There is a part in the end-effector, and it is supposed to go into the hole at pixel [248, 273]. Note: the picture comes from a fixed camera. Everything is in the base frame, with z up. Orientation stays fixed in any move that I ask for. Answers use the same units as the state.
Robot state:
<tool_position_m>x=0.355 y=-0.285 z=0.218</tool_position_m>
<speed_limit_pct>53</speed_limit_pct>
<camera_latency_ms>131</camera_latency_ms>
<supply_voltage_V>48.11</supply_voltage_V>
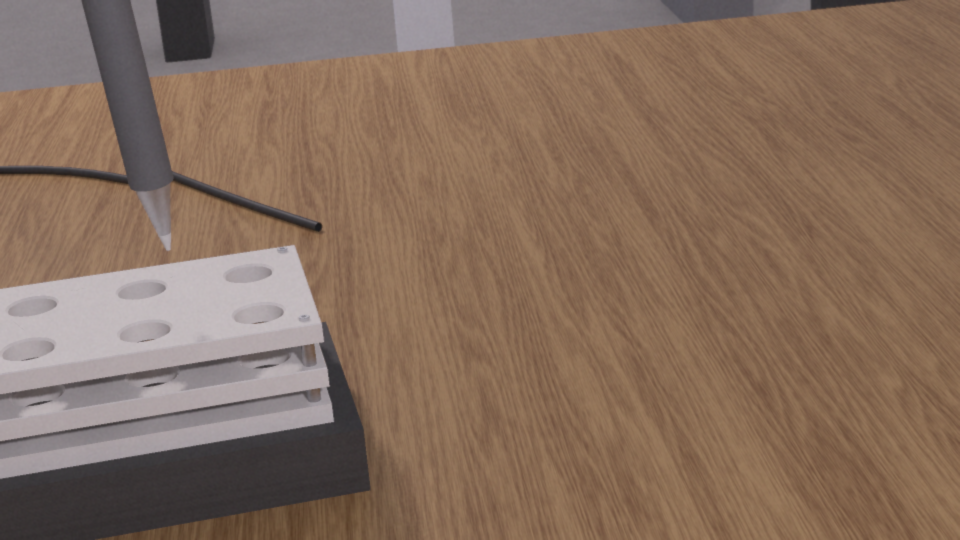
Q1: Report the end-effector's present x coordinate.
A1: 0.355
